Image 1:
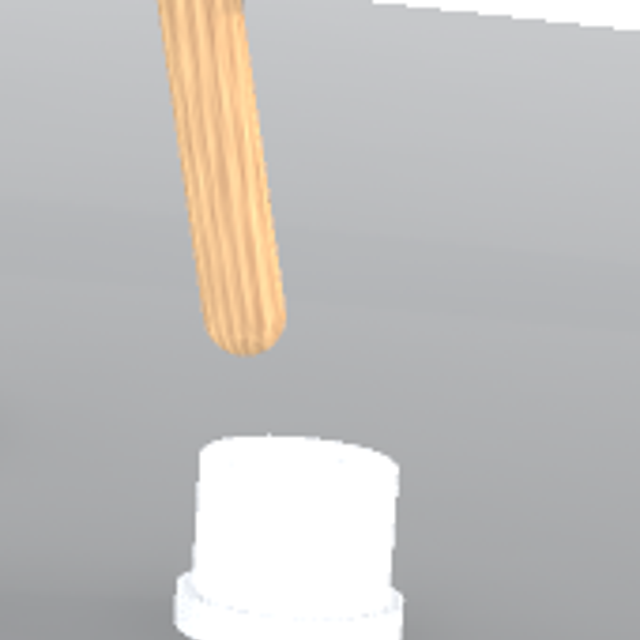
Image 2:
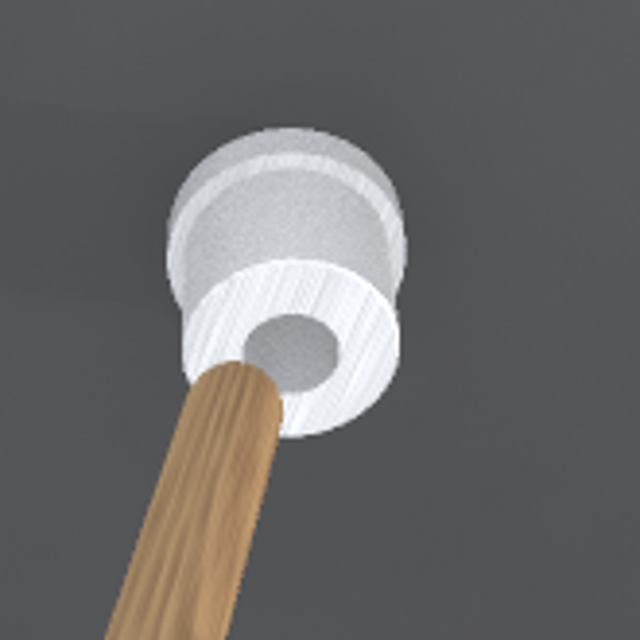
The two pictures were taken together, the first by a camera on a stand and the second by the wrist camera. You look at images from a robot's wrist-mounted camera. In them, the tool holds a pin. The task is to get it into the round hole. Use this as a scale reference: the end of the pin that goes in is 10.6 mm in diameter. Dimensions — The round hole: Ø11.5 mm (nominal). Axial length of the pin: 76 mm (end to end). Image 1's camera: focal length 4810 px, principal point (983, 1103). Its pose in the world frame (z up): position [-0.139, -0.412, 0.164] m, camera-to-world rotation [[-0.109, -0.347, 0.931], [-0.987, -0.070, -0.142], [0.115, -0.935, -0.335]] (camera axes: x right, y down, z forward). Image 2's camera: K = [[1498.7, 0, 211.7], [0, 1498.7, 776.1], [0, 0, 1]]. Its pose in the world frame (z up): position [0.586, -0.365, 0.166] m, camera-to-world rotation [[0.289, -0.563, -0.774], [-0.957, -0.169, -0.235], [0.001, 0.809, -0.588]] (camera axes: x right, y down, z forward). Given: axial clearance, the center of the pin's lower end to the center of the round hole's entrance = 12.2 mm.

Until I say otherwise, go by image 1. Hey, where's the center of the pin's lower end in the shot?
(250, 354)
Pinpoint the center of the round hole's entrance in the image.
(299, 458)
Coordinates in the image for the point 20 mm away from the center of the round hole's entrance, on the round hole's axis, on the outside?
(310, 305)
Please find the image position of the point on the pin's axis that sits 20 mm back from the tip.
(227, 199)
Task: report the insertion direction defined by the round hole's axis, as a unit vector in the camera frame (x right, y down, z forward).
[-0.11, 0.94, 0.34]
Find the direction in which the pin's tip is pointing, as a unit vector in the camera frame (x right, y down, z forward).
[0.09, 0.94, 0.33]
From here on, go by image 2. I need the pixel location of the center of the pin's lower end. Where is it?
(242, 384)
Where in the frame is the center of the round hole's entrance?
(290, 355)
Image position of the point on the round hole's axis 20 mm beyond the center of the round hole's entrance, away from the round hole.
(296, 473)
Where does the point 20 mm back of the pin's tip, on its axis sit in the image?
(208, 498)
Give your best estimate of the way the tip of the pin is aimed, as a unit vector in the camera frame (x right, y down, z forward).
[0.19, -0.74, 0.64]
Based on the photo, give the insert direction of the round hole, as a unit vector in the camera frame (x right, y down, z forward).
[0.00, -0.81, 0.59]
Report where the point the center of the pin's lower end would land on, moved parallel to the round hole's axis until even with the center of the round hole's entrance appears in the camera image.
(241, 314)
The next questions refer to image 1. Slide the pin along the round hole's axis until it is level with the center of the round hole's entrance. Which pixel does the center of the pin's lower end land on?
(244, 446)
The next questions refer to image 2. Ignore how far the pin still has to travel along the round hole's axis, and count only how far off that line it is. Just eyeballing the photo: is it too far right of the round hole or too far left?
It's too far left.
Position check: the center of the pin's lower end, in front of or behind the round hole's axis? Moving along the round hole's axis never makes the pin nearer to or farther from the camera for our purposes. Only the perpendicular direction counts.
in front
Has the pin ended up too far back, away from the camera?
No
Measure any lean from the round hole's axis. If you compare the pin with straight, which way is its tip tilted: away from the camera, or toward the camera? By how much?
Away from the camera, 6 degrees
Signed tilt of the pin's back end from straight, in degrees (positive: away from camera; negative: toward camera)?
-6°
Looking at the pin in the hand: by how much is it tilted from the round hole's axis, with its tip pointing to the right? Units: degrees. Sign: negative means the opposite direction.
10
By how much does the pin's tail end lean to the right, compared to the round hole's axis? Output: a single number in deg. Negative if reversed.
-10
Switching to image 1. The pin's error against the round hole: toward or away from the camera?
Away
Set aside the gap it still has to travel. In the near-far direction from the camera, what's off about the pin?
It's too far from the camera.
